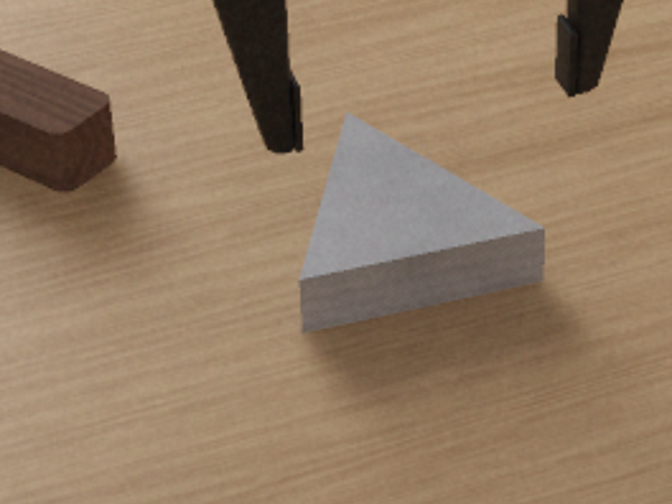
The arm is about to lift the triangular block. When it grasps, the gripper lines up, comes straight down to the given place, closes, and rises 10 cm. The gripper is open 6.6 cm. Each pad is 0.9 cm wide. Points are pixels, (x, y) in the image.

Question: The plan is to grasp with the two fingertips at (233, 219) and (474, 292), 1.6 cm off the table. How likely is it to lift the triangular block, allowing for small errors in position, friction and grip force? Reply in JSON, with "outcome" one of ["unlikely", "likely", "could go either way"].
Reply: {"outcome": "could go either way"}
